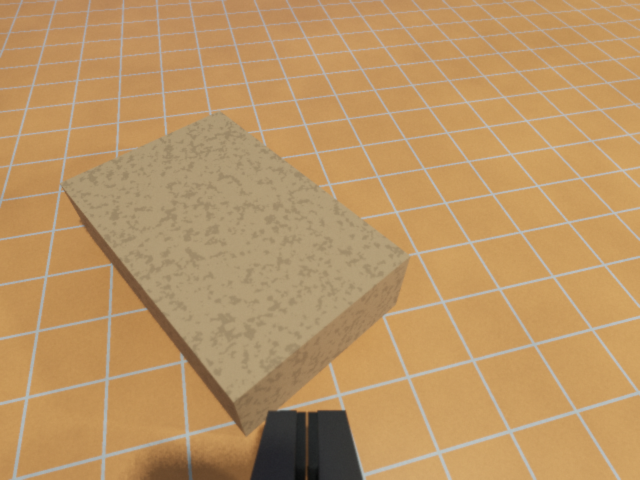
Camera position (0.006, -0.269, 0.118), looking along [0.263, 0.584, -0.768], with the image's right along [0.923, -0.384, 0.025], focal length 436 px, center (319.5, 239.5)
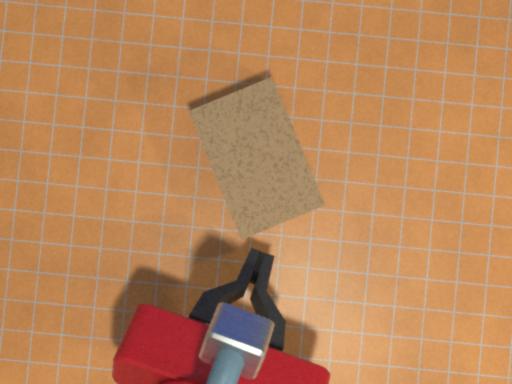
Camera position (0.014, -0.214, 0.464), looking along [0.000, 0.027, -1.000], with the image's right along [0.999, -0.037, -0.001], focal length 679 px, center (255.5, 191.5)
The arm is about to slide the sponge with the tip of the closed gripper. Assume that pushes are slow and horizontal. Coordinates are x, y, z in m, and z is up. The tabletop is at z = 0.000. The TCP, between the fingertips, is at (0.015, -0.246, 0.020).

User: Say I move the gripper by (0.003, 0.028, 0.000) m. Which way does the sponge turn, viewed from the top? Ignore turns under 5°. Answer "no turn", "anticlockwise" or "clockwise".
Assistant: no turn

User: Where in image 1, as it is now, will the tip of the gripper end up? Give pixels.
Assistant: (277, 328)

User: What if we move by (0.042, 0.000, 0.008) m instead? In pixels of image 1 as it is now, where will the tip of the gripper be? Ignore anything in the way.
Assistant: (483, 359)
